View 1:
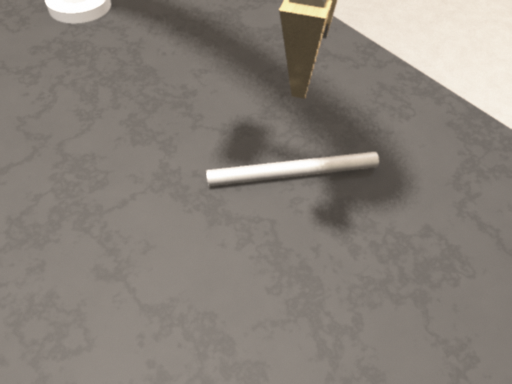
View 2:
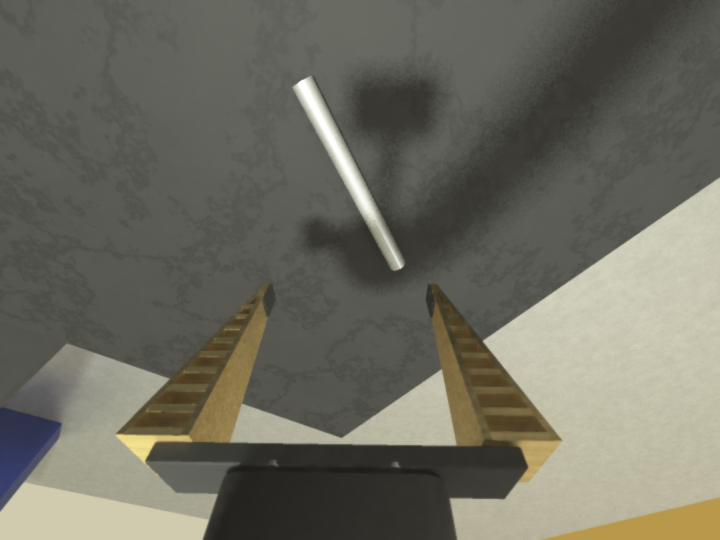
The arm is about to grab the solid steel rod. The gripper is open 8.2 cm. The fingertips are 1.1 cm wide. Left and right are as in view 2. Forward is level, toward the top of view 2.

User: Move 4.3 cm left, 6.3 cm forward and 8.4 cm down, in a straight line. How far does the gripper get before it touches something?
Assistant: All the way
